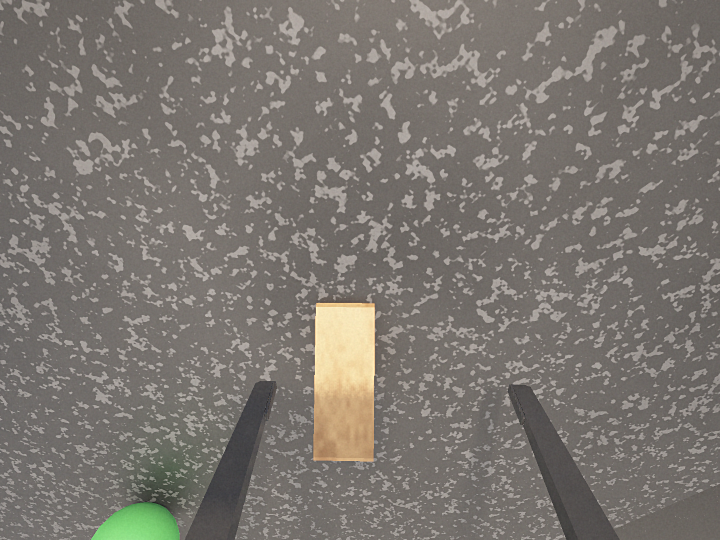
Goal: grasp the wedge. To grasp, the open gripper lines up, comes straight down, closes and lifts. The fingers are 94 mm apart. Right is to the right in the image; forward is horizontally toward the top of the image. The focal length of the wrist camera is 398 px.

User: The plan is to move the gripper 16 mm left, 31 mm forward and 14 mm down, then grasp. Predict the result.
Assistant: The fingers miss it, and close on air.
